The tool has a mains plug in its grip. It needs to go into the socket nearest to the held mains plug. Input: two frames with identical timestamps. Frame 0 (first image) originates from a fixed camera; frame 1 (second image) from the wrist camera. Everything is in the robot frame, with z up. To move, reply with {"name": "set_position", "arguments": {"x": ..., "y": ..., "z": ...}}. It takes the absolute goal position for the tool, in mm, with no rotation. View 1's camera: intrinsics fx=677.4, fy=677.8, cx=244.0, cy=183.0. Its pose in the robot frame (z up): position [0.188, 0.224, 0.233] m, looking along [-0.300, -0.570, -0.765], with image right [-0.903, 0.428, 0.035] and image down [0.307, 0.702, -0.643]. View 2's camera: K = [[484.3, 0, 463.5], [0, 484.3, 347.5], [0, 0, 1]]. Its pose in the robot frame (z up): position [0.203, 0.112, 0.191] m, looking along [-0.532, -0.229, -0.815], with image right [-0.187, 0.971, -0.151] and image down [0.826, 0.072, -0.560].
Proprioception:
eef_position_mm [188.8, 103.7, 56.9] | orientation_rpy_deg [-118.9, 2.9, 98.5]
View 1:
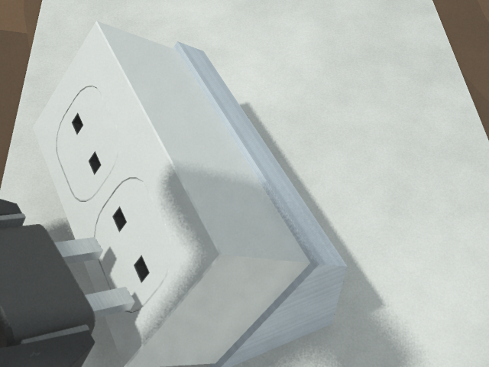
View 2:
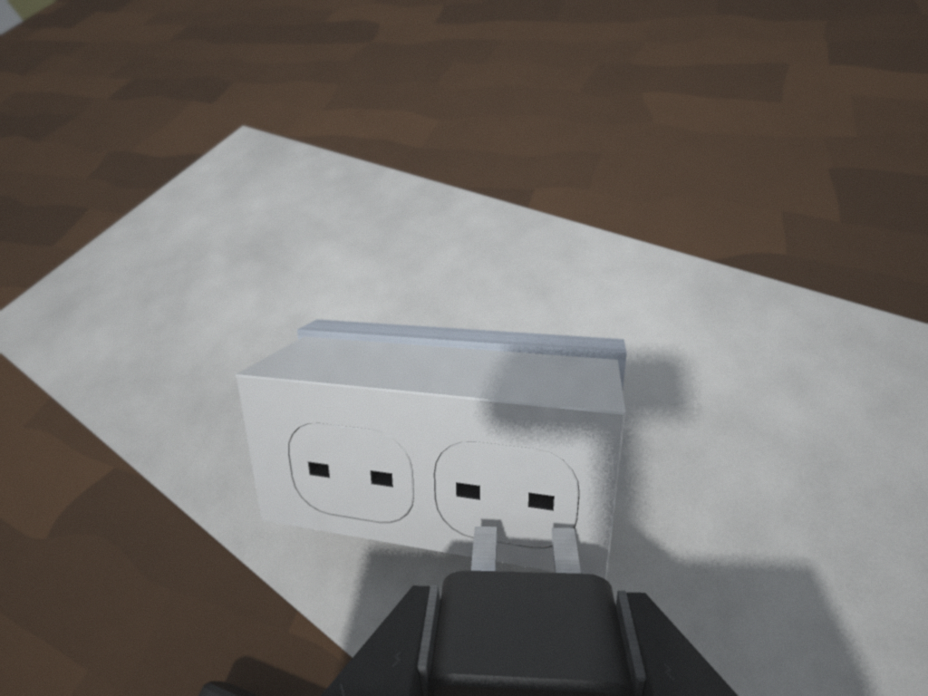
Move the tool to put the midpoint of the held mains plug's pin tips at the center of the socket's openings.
{"name": "set_position", "arguments": {"x": 180.4, "y": 96.8, "z": 59.3}}
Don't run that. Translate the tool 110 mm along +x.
{"name": "set_position", "arguments": {"x": 298.8, "y": 103.7, "z": 56.9}}
